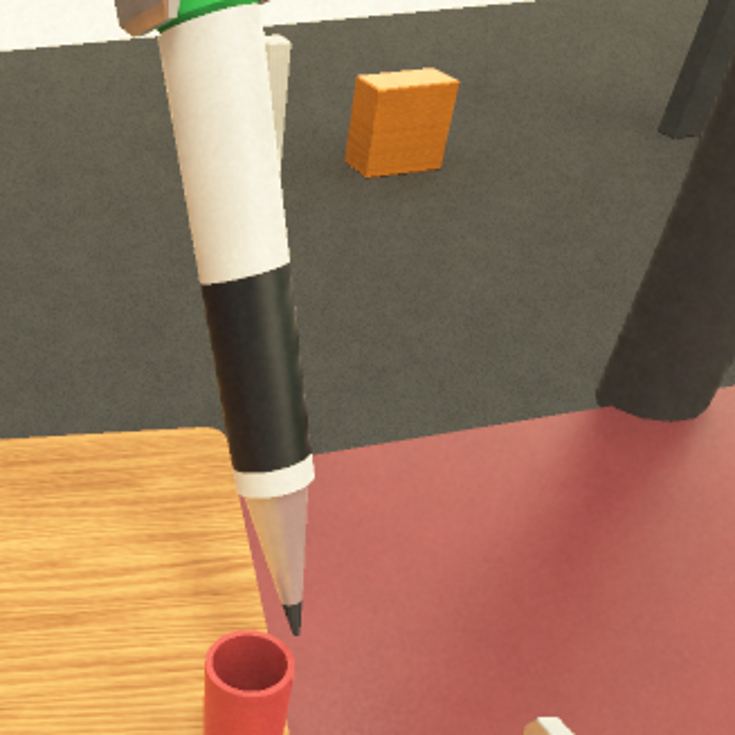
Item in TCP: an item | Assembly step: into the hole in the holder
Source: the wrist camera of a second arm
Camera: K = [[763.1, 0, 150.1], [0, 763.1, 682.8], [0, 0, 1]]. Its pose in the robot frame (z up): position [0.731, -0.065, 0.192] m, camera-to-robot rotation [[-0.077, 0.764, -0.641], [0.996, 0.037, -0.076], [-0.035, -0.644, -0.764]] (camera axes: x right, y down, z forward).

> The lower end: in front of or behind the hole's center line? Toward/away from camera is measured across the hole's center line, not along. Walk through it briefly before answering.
Lower end at [296, 634], hole at [249, 662]
Gap along the axis ≈ 0.4 mm
Pushed straight in, it lands at [296, 636]
Its miss has a component of 31.8 px away from the viewer
Scale that way ≈ 3.1 px/mm
Offset = 31.8 / 3.1 = 10.3 mm
Answer: behind
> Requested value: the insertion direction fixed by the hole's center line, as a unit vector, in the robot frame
[0.00, 0.00, -1.00]
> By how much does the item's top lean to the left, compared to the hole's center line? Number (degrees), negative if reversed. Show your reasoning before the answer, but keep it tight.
Lower end at [296, 634]
50 mm back along its center line: [266, 427]
If it were straight, that would be at [326, 451]
The difference has a component of 62.4 px to the left
At about 5.15 px/mm, that's 62.4 / 5.15 = 12.1 mm
Its top leans asin(12.1 / 50) = 14° that way, so its lower end points to the right
Answer: +14
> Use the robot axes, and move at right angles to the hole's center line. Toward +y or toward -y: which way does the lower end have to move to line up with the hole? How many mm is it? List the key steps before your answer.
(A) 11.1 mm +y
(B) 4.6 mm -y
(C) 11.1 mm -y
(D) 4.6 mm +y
Move to the right ≈ -10.0 mm, along [0.12, 0.99, 0.00]
Move away from the viewer ≈ -10.3 mm, along [-0.99, 0.12, 0.00]
y: -10.0 × 0.99 + -10.3 × 0.12 = -11.1 mm
Answer: C
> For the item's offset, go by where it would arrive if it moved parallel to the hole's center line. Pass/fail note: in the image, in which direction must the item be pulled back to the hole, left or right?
Left
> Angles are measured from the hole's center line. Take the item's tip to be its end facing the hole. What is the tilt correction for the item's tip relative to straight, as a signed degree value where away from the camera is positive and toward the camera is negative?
+14°
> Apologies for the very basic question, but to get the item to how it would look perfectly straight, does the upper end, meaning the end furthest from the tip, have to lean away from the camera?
No
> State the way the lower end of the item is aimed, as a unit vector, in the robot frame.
[0.26, 0.21, -0.94]
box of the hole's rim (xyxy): [212, 635, 287, 691]
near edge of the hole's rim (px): [245, 690]
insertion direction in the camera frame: [0.03, 0.64, 0.76]
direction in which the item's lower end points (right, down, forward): [0.22, 0.81, 0.54]
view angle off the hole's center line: 42°
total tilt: 20°
